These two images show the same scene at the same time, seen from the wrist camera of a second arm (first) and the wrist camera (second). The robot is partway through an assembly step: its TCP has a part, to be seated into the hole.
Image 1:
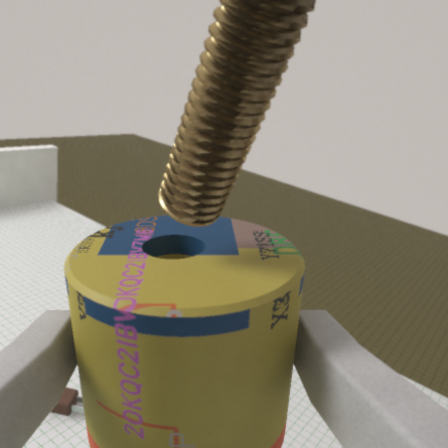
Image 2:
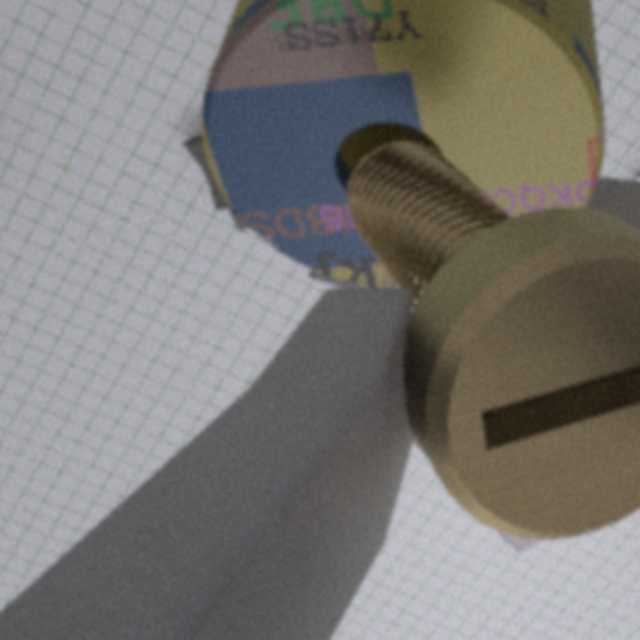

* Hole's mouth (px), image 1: (173, 246)
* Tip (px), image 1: (189, 204)
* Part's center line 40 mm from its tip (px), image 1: (252, 36)
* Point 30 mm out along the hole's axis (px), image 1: (171, 125)
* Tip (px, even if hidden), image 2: (400, 193)
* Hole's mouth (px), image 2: (390, 167)
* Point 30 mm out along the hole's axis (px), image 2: (371, 306)
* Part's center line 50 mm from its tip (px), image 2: (528, 331)
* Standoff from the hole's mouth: 12.1 mm
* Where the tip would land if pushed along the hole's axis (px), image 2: (406, 142)
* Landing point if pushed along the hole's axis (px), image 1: (189, 251)

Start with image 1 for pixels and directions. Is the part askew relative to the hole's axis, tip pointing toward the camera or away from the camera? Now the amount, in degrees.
Away, 24°

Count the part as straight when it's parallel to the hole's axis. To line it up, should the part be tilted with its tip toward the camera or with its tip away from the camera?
Tilt it 24° with its tip toward the camera.

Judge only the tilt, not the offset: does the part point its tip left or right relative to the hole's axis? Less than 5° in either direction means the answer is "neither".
Left

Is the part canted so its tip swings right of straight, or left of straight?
Left

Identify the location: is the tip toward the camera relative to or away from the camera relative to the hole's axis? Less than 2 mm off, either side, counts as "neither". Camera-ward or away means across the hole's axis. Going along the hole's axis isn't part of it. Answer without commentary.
Toward

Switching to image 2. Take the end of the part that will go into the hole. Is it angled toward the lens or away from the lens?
Away from the lens

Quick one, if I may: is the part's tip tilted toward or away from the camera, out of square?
Away
